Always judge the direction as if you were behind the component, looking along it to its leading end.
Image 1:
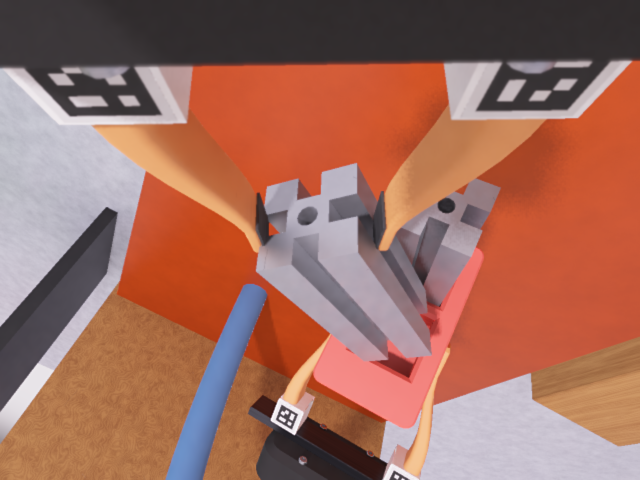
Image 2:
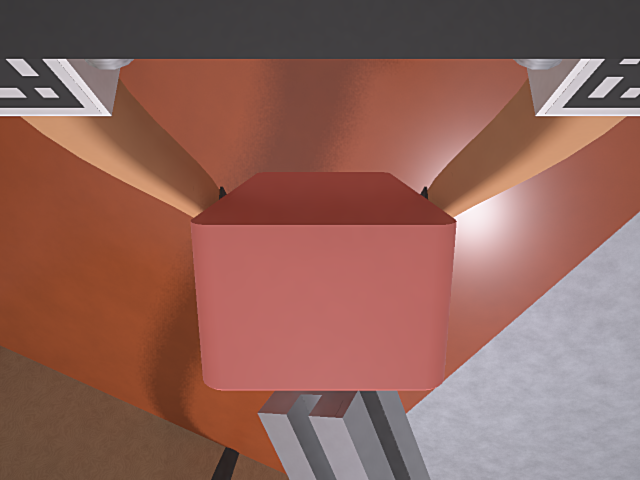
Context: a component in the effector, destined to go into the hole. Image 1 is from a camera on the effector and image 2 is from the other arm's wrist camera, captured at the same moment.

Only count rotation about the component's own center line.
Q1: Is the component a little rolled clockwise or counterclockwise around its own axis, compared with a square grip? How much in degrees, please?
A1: 3 deg clockwise
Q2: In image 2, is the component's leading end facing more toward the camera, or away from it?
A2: toward
